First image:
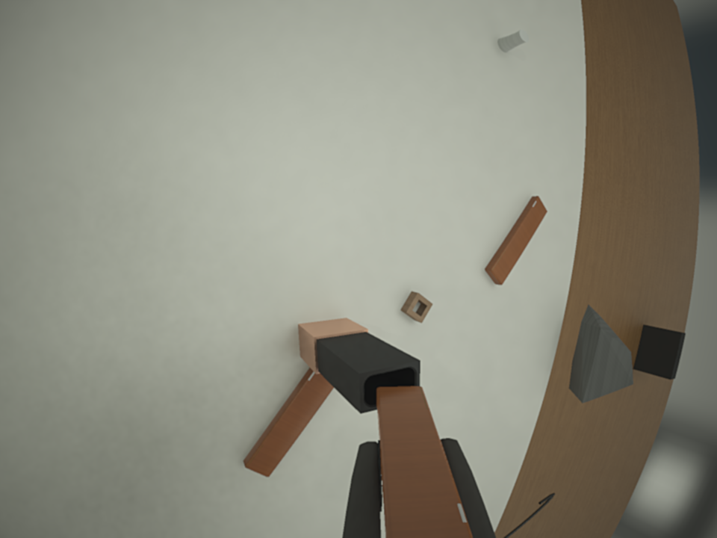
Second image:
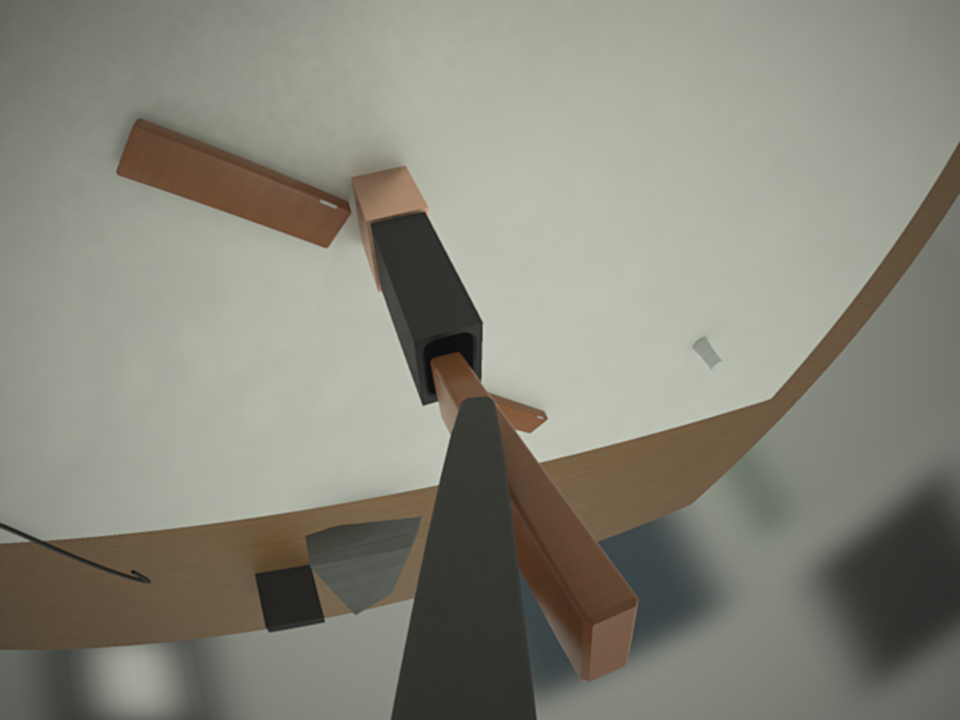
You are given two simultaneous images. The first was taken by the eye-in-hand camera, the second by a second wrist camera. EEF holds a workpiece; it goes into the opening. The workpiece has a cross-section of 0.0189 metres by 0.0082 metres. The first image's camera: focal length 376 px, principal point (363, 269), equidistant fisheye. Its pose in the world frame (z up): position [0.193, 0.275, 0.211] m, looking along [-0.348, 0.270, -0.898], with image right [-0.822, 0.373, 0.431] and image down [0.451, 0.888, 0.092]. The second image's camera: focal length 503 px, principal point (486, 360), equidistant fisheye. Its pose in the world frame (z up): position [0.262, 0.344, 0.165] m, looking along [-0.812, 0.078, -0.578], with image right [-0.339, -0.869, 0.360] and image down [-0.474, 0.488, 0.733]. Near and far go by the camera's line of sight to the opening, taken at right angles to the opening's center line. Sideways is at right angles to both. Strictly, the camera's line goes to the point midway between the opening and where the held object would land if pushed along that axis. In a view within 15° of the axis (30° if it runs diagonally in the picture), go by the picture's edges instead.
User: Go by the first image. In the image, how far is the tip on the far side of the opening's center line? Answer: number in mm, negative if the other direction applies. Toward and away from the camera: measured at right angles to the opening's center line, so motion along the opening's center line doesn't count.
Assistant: +2.1
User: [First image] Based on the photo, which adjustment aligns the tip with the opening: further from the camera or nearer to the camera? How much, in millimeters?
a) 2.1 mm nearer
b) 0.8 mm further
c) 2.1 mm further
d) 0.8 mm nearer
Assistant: a
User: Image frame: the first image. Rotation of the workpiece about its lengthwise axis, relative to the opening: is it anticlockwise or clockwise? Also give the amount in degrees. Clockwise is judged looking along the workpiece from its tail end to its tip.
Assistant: Clockwise, 1°
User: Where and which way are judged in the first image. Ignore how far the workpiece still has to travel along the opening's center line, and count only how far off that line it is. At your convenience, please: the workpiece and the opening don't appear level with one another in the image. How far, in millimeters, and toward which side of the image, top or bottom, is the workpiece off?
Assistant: Toward the bottom, 0.6 mm
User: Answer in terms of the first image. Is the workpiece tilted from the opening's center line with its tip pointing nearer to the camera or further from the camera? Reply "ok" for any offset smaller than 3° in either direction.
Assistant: Further
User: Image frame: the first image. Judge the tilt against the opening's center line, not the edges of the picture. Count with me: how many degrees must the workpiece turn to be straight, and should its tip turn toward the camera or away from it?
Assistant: 19 degrees, toward the camera.
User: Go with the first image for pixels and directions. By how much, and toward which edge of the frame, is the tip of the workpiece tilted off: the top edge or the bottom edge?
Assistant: 18° toward the top edge
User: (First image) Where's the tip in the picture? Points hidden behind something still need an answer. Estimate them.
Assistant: (399, 394)
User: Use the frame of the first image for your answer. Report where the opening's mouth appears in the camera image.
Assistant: (391, 387)
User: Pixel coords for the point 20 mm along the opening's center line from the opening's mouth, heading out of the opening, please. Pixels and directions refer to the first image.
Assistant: (417, 405)
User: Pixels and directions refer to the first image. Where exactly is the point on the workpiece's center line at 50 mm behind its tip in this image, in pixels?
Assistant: (413, 468)
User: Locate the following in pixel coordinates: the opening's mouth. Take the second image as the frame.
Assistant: (450, 367)
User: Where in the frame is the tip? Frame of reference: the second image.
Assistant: (450, 385)
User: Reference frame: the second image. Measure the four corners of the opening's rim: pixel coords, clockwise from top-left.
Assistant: (423, 344), (474, 330), (474, 386), (429, 399)
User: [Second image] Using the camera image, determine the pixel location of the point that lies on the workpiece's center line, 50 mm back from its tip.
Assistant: (519, 501)
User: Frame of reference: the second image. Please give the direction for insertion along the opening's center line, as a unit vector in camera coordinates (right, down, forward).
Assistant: [-0.36, -0.73, 0.58]
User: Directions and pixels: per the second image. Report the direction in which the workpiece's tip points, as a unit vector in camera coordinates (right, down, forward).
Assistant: [-0.32, -0.39, 0.86]
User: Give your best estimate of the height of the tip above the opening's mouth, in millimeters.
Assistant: 4.9 mm
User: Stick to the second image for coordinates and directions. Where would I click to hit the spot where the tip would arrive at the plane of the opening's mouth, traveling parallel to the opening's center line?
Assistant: (444, 371)
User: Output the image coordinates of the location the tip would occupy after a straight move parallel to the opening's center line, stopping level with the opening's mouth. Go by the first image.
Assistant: (393, 390)
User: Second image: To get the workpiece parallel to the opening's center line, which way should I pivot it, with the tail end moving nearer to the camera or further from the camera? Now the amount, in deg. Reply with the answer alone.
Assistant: Further, 25°
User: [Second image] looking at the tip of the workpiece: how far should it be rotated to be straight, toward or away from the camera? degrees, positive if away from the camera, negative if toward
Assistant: -25°
